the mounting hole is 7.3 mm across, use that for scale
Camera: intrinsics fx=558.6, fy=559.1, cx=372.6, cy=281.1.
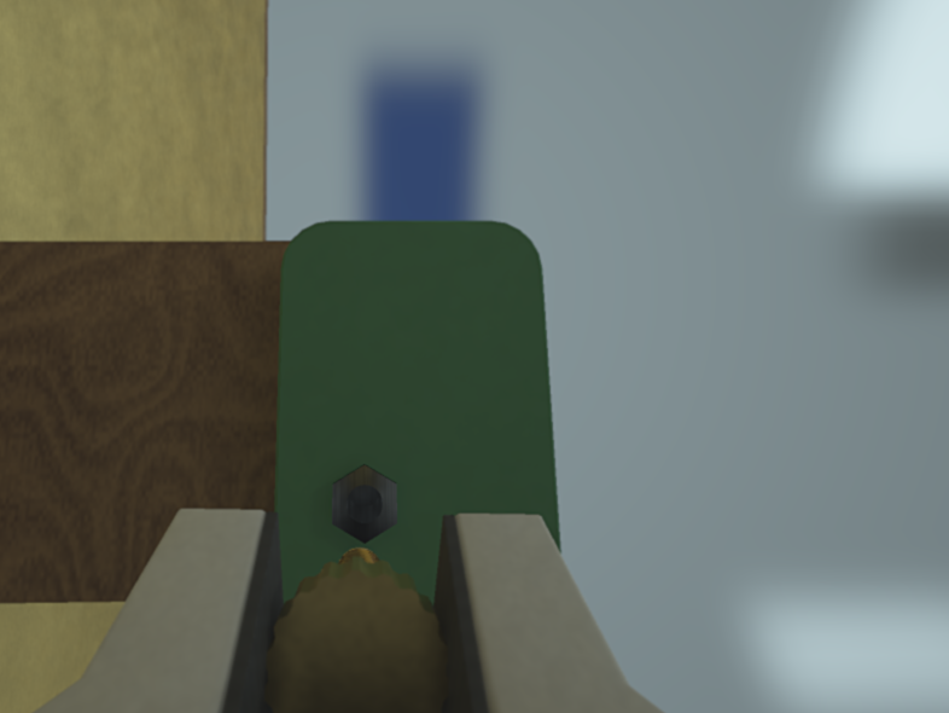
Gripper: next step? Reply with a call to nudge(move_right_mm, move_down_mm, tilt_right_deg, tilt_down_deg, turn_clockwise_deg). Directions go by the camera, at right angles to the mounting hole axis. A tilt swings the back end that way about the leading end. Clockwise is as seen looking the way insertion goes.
nudge(0.9, -0.1, 0, 2, 0)
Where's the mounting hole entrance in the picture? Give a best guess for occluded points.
(364, 503)
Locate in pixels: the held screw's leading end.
(359, 572)
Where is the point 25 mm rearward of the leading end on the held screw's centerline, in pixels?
(357, 657)
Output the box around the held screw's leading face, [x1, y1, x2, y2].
[336, 547, 382, 597]
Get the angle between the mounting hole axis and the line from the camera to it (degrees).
11°
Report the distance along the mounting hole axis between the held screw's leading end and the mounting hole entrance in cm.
Hard to tell when looking along the axis: roughly 3.5 to 4.8 cm. A side view would settle it.
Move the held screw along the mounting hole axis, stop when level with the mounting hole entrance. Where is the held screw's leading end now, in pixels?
(360, 504)
